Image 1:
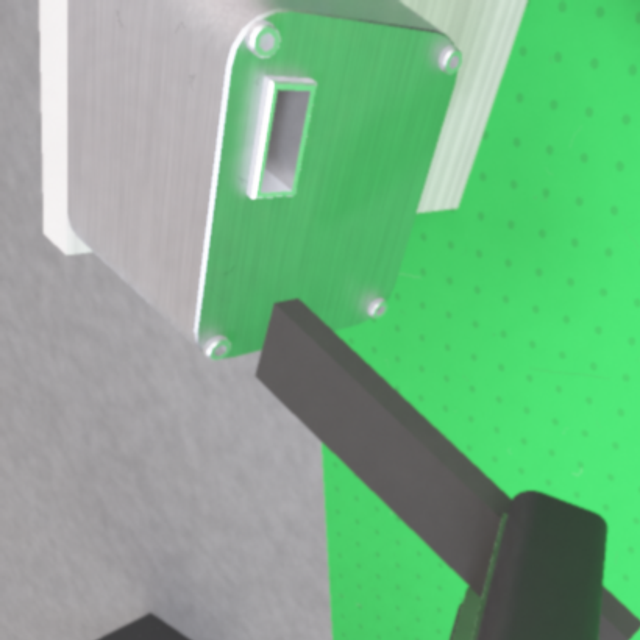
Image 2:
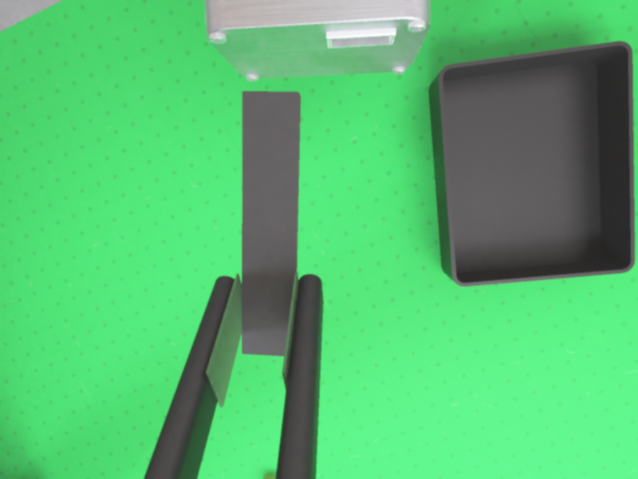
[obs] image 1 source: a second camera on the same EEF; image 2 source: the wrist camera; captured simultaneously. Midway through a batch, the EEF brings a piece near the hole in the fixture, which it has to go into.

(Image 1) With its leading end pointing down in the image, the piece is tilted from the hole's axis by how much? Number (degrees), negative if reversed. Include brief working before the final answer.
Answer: Leading end at (275, 337)
50 mm back along its center line: (440, 496)
If it were straight, that would be at (444, 487)
The difference has a component of 9.8 px down in the image
At about 5.09 px/mm, that's 9.8 / 5.09 = 1.9 mm
Its rear end leans asin(1.9 / 50) = 2° that way, so its leading end points up in the image
So: -2

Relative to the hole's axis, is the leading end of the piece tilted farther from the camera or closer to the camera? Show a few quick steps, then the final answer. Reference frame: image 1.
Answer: If it were straight, the piece would be seen about 54° from end-on
It's seen about 57° from end-on
Its rear end leans 57 - 54 = 3° farther from the camera, so its leading end points closer to the camera
So: closer

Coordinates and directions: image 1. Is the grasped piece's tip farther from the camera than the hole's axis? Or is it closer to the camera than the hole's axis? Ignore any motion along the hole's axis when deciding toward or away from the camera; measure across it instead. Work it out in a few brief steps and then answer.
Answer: Image 1: leading end at (275, 337), hole at (285, 143)
Image 2: leading end at (272, 93), hole at (360, 41)
Let g be the gap along the axis, d the offset away from image 1's camera, and s the offset downward in image 1
s ≈ 31.7 mm
In image 1 it looks 19.7 mm out along the axis: 0.73 g + 0.68 d - 0.08 s = 19.7
In image 2 it looks -31.4 mm across the axis (right is positive): -0.67 d - 0.75 s = -31.4
Solving: g = 19.9 mm, d = 11.4 mm
So: farther
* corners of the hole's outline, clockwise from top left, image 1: (277, 89), (310, 90), (291, 190), (260, 193)
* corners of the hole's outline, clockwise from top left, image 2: (330, 39), (391, 35), (389, 43), (331, 47)
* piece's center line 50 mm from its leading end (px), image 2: (270, 233)
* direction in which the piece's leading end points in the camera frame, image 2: [0.03, -0.99, -0.14]
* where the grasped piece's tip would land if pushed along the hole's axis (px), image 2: (269, 34)
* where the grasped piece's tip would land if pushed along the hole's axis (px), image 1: (214, 283)

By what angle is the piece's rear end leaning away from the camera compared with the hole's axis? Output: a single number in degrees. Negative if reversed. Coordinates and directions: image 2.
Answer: 0

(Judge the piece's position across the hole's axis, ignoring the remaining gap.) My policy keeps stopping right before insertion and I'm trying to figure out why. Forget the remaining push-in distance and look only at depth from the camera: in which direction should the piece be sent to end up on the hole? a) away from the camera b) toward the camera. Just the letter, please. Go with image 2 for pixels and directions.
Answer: a

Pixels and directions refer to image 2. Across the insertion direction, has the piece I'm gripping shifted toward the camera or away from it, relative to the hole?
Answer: It has shifted toward the camera.
